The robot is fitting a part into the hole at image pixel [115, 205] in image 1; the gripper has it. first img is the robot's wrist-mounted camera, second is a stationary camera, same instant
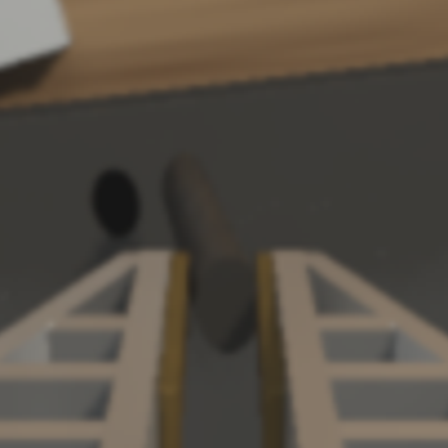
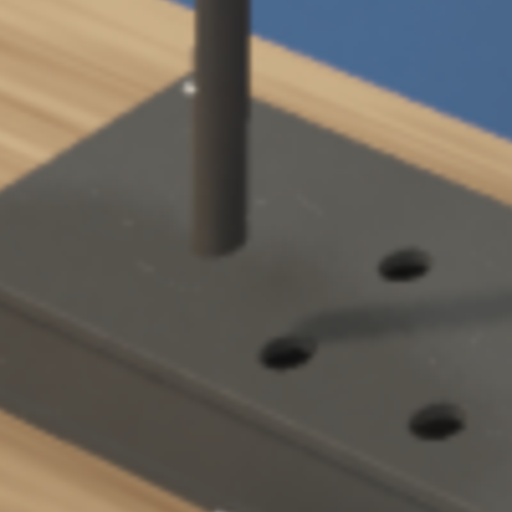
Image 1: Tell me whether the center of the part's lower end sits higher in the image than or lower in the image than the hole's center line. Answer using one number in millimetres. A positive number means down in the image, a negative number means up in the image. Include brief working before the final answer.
Tip at (185,188), hole at (115,205)
Gap along the axis ≈ 15.4 mm
Pushed straight in, it lands at (185,171)
Its miss has a component of 32.9 px up in the image
Scale that way ≈ 6.98 px/mm
Offset = 32.9 / 6.98 = 4.7 mm
=> -4.7

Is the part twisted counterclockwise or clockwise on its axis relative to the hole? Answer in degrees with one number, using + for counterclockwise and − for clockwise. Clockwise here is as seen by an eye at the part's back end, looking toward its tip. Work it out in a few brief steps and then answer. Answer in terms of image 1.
Across its tip, its midline runs from (161,189) to (208,187)
Matched to the hole, that would run from (162,191) to (208,185)
So it's rolled about 6° clockwise
=> -6

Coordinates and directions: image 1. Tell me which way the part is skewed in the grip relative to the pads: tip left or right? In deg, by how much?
5° left

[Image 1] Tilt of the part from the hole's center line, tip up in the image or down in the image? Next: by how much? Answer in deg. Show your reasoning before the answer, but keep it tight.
Tip at (185,188)
50 mm back along its center line: (220,284)
If it were straight, that would be at (186,265)
The difference has a component of 19.4 px down in the image
At about 9.87 px/mm, that's 19.4 / 9.87 = 2.0 mm
Its back end leans asin(2.0 / 50) = 2° that way, so its tip points up in the image
=> 2° up
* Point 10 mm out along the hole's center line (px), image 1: (112,217)
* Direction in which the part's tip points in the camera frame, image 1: [-0.09, -0.27, 0.96]
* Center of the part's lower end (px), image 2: (218,244)
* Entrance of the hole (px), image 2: (288,351)
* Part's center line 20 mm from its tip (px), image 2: (221,117)
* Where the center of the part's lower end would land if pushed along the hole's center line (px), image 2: (214,335)

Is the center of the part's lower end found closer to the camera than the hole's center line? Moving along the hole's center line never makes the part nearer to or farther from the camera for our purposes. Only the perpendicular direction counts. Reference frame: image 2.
No
